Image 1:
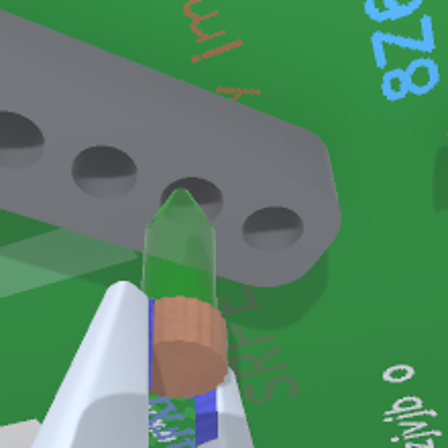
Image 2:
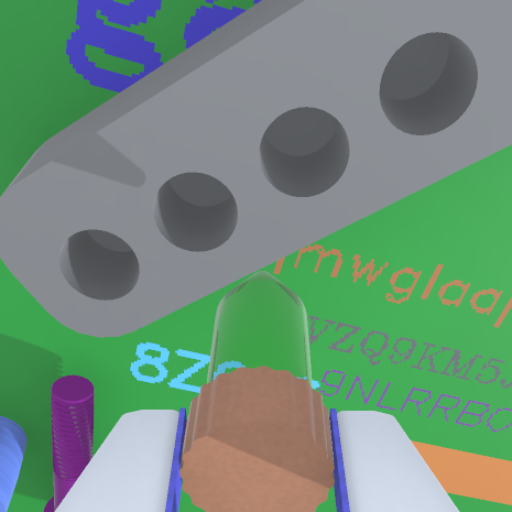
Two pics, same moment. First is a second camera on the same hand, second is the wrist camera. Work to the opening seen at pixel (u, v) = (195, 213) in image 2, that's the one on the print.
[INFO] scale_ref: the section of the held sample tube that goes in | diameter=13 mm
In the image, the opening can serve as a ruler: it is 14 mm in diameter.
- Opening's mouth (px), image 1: (191, 202)
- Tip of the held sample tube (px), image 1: (181, 194)
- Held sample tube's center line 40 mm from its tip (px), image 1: (177, 360)
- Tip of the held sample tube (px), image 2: (262, 280)
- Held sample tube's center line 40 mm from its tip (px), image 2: (257, 464)
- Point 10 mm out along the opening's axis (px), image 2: (190, 241)
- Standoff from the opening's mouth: 11.8 mm
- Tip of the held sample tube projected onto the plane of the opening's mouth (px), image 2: (262, 244)
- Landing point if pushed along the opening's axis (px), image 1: (181, 156)
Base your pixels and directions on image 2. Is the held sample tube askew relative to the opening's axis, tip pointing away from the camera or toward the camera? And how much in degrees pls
Away, 1 deg
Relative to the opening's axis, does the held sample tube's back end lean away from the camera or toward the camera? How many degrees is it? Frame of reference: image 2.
Toward, 1 deg
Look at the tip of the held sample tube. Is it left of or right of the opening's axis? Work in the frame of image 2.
Right
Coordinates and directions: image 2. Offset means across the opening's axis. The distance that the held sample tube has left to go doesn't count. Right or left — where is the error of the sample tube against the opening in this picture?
Right
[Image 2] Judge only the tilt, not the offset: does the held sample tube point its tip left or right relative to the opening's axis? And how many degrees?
Right, 1 deg
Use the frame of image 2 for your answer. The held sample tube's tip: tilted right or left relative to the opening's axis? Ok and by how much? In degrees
Right, 1 deg
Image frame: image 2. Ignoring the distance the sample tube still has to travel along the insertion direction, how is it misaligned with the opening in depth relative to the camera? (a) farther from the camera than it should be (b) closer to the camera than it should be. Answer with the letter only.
a
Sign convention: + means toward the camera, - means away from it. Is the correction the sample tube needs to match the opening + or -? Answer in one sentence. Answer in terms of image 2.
The correction is +.
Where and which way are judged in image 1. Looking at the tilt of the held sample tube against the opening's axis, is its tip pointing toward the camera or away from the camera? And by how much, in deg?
Toward, 1 deg
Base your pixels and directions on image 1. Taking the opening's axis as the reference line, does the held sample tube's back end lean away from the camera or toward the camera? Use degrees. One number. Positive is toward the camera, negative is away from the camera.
-1
